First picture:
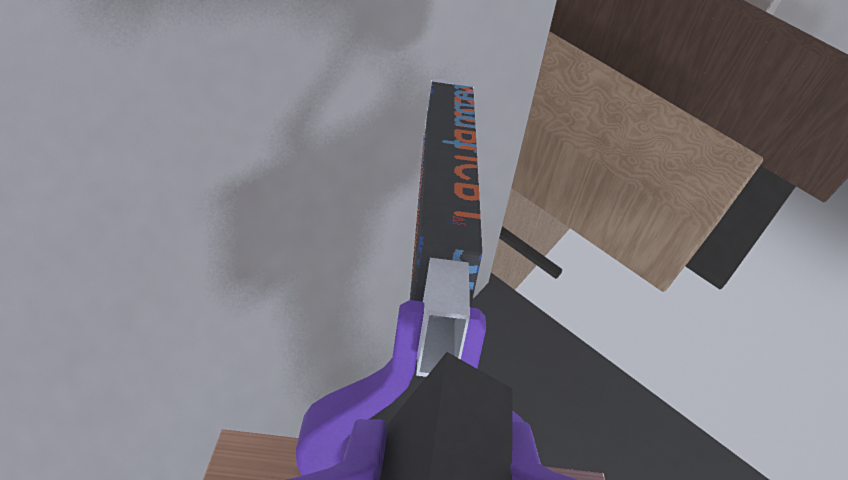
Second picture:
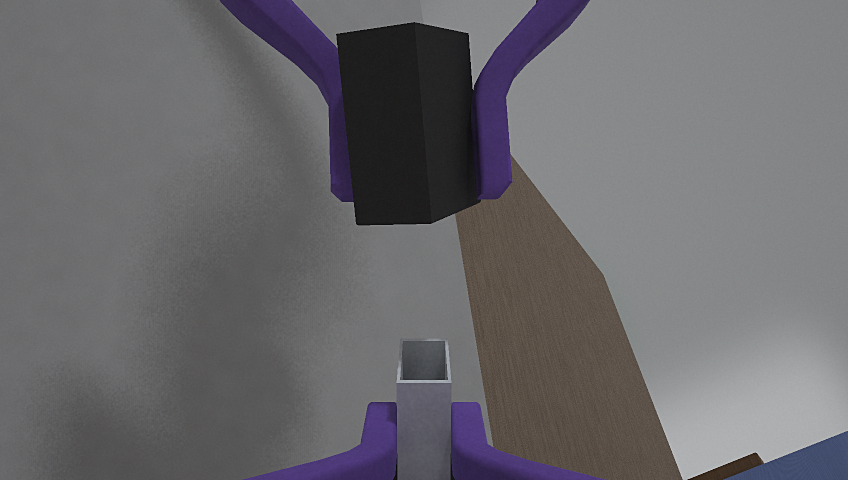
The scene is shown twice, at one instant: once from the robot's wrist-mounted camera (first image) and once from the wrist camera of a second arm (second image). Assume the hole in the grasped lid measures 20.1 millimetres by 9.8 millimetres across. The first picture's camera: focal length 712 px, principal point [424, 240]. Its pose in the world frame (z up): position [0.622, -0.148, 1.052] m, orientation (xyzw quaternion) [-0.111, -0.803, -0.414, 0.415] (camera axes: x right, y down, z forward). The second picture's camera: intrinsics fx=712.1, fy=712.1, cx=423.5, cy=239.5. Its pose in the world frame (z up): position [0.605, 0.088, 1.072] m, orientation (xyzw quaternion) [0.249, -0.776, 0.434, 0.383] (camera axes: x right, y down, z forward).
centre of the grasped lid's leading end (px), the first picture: [444, 410]
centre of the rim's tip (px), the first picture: [442, 346]
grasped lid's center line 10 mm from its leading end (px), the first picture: [439, 449]
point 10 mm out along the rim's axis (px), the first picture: [441, 378]
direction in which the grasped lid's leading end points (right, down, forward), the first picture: [0.11, -0.48, 0.87]
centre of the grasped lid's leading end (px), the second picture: [422, 213]
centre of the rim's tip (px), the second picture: [424, 359]
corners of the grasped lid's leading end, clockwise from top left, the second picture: [356, 225], [415, 205], [481, 202], [431, 224]
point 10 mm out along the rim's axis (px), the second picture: [424, 307]
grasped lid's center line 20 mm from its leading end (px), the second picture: [412, 102]
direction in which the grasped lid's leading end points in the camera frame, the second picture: [0.09, 0.98, 0.17]
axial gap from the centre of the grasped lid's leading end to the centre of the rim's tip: 2.55 cm
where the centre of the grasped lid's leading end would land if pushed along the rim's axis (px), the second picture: [422, 344]
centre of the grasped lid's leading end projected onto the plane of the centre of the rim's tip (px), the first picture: [445, 322]

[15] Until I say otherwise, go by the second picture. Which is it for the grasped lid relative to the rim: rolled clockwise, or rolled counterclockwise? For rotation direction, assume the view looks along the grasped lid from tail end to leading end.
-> clockwise

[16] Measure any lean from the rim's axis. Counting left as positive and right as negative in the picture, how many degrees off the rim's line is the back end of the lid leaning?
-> 5°

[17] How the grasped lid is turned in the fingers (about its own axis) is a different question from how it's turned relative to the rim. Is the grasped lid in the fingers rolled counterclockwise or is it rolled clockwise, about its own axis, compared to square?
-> clockwise

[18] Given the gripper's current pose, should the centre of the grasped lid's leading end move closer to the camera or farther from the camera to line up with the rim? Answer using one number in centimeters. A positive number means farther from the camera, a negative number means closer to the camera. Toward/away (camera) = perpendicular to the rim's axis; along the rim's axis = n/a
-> -0.71

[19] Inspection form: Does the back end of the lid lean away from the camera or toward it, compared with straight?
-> The back end leans 5° away from the camera.

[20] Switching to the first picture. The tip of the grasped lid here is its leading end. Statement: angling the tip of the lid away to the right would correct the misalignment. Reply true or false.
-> false

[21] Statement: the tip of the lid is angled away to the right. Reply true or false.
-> true
